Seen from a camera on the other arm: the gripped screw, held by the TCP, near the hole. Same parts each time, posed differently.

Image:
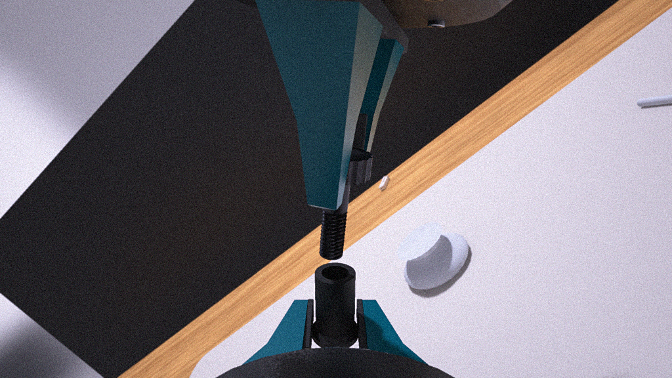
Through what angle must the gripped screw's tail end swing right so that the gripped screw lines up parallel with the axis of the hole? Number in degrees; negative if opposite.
-5
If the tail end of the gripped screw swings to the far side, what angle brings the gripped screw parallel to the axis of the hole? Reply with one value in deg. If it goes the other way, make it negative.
+4
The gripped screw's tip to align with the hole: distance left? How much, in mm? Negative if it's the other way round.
-1.4
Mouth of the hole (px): (335, 272)
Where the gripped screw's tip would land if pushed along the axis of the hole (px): (331, 272)
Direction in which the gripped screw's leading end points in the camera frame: [-0.08, 0.94, 0.34]

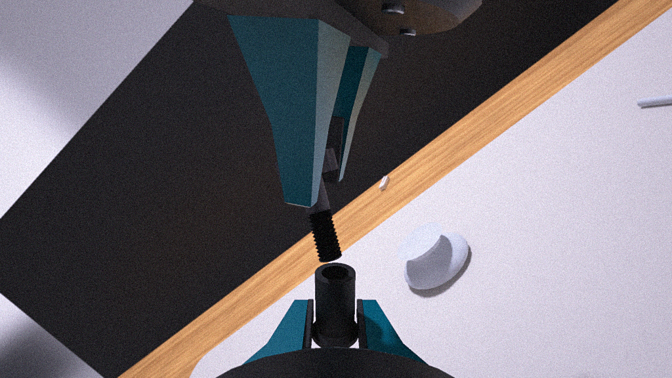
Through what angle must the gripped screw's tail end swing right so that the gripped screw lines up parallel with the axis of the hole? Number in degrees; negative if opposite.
+14
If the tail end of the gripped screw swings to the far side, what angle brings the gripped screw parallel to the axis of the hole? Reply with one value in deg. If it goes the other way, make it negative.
-13
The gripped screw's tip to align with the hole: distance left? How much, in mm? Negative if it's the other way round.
-1.4
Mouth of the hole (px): (335, 272)
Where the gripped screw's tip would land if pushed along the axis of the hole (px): (330, 274)
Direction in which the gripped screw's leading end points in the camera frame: [0.25, 0.97, 0.07]

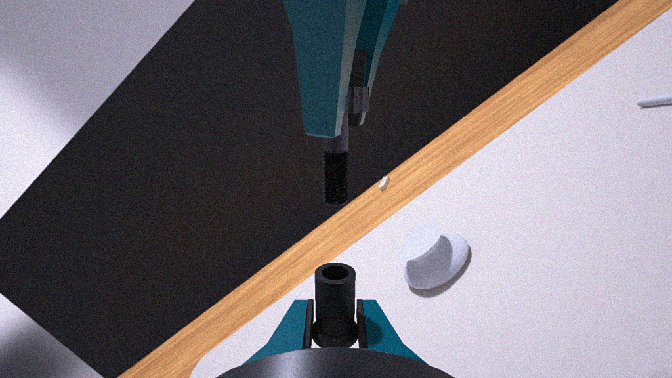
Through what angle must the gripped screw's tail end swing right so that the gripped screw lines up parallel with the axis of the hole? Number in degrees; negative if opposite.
0
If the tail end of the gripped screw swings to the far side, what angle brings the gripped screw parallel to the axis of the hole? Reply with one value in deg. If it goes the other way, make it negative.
0
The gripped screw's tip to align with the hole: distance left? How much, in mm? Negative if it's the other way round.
0.0
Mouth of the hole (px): (335, 272)
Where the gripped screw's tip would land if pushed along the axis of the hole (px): (335, 272)
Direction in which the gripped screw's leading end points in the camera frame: [0.00, 0.96, 0.29]

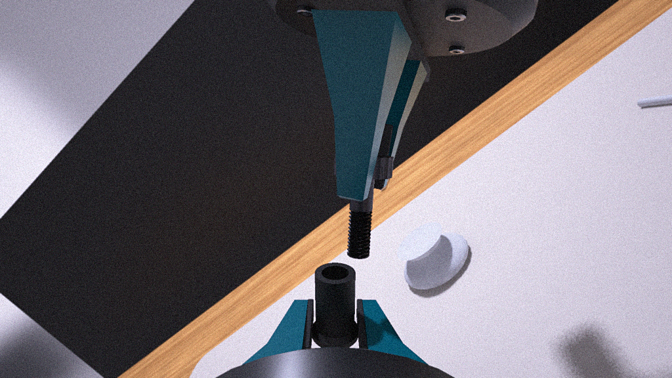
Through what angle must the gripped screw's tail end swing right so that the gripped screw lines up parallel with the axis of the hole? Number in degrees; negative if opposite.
-2
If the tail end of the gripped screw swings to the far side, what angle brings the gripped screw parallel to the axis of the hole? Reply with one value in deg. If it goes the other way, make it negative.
-7
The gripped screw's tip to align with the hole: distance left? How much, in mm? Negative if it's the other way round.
+7.7
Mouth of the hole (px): (335, 272)
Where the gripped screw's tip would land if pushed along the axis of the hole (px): (357, 264)
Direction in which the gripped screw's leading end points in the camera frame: [-0.05, 0.99, 0.16]

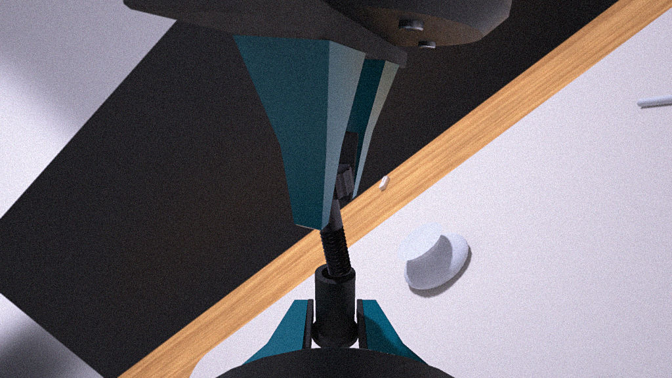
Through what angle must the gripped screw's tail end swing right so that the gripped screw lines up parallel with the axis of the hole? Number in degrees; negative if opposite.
+11
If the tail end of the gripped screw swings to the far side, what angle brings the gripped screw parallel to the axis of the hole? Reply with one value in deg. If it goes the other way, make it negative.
+1
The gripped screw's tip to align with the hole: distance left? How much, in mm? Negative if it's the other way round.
+1.7
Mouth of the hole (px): (335, 272)
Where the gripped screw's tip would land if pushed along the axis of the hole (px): (340, 273)
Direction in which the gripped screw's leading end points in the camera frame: [0.19, 0.94, 0.29]

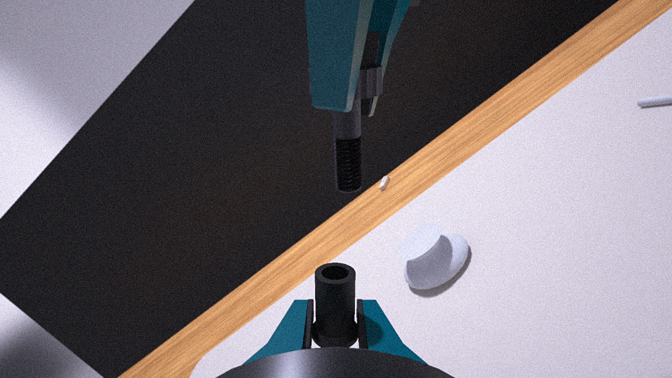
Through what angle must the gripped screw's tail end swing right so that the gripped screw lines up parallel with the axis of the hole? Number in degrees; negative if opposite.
+2
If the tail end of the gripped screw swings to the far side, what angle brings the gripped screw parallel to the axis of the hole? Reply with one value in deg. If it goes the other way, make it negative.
+9
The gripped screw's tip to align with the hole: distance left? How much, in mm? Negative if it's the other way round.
+4.0
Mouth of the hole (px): (335, 272)
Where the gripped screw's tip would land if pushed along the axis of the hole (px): (347, 276)
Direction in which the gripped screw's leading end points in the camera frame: [0.04, 0.90, 0.43]

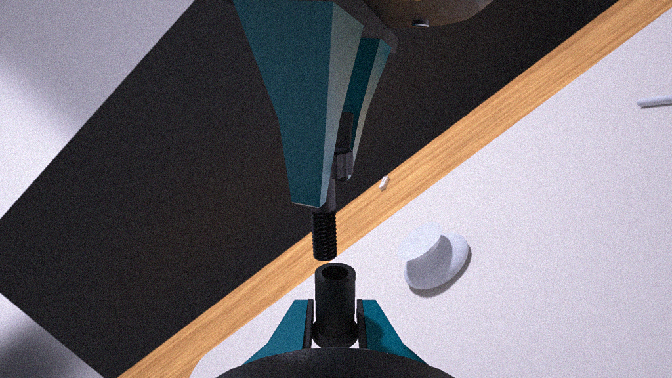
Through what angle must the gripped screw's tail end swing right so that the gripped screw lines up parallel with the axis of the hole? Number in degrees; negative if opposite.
+2
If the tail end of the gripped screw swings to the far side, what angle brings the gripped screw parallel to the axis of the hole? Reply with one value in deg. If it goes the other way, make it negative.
-1
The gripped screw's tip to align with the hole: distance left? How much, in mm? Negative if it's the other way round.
-3.2
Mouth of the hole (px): (335, 272)
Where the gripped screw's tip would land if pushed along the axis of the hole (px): (325, 273)
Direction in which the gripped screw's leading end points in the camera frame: [0.03, 0.96, 0.27]

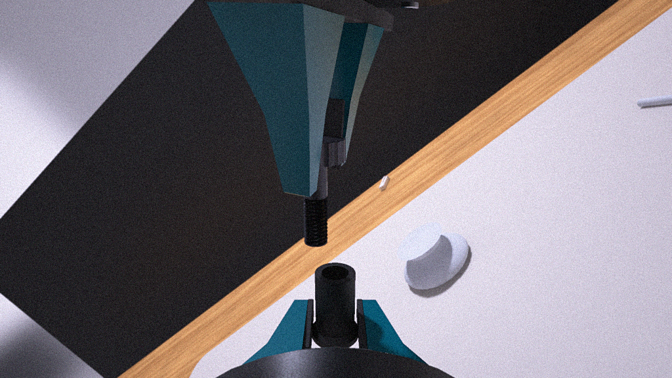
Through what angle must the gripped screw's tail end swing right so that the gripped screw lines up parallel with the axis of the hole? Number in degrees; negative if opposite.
0
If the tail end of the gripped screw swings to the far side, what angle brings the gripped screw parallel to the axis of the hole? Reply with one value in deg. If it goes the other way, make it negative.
0
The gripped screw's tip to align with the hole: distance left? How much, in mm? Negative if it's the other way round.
-6.2
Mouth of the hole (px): (335, 272)
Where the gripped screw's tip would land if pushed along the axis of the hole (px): (316, 267)
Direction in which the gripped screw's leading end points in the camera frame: [0.00, 0.96, 0.29]
